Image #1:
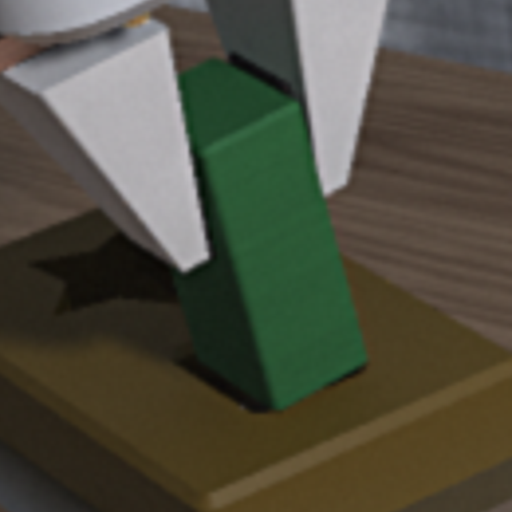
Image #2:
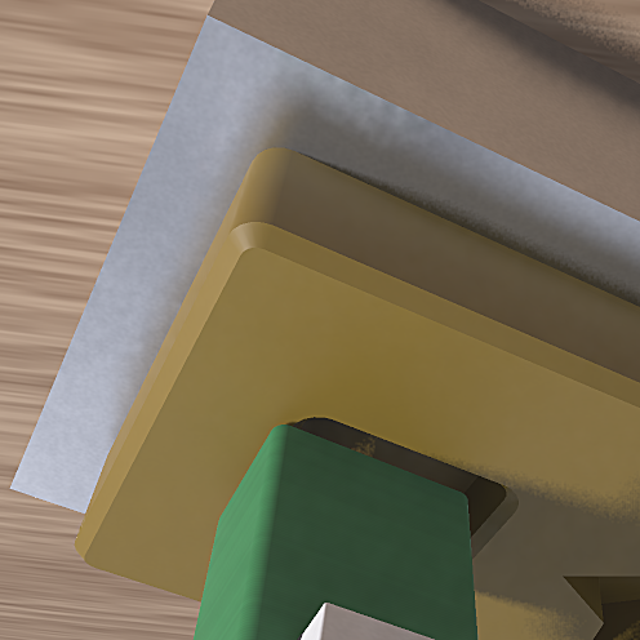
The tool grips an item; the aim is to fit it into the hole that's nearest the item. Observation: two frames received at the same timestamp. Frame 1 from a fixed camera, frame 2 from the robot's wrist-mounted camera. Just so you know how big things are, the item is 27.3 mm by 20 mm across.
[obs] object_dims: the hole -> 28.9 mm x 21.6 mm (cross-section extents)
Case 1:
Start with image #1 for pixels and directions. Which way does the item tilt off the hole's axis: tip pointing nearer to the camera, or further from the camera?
further

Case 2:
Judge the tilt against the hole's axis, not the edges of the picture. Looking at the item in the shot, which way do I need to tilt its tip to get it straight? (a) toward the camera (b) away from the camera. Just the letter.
a

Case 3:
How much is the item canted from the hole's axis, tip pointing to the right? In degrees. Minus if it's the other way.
6

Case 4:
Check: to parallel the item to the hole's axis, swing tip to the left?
yes

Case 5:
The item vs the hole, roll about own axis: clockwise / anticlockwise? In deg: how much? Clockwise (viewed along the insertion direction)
1° clockwise

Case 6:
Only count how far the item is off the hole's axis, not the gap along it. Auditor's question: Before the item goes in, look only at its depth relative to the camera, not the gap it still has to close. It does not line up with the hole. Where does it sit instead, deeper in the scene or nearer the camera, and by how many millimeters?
Nearer the camera, 3.9 mm
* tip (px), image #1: (283, 362)
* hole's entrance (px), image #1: (267, 360)
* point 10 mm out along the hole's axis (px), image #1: (259, 310)
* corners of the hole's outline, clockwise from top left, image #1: (171, 354), (274, 310), (364, 366), (260, 412)
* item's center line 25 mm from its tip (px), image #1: (249, 242)
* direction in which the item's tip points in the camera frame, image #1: [0.15, 0.82, 0.55]
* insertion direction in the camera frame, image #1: [0.06, 0.87, 0.48]
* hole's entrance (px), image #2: (377, 508)
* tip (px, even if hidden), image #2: (343, 506)
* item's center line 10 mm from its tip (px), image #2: (338, 566)
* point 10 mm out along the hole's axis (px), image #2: (371, 573)
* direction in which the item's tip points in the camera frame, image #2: [-0.02, -0.51, 0.86]
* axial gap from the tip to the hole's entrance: 1.3 mm
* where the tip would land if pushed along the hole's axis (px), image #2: (344, 498)
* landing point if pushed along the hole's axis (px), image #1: (284, 368)

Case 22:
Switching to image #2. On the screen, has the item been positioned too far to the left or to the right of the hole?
It has been positioned too far to the left.
